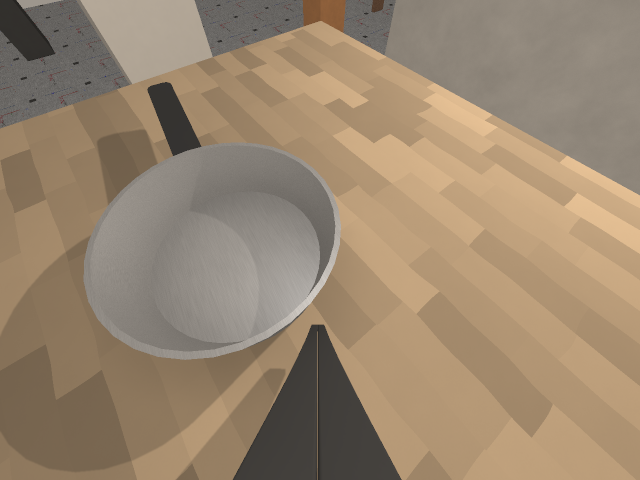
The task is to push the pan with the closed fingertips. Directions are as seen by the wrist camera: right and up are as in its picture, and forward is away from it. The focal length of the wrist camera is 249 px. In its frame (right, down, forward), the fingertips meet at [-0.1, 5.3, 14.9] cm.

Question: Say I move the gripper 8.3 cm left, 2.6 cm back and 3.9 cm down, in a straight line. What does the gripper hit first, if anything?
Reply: Nothing

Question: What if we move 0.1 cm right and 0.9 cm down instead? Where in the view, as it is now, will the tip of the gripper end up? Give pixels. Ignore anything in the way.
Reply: [319, 343]

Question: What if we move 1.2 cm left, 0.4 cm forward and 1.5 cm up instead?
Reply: [298, 300]

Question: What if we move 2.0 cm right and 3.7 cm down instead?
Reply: [350, 390]

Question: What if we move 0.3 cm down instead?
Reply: [317, 333]

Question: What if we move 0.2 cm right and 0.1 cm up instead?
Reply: [320, 326]

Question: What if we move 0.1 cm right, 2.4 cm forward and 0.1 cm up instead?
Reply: [319, 314]

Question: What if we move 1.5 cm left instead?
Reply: [292, 328]
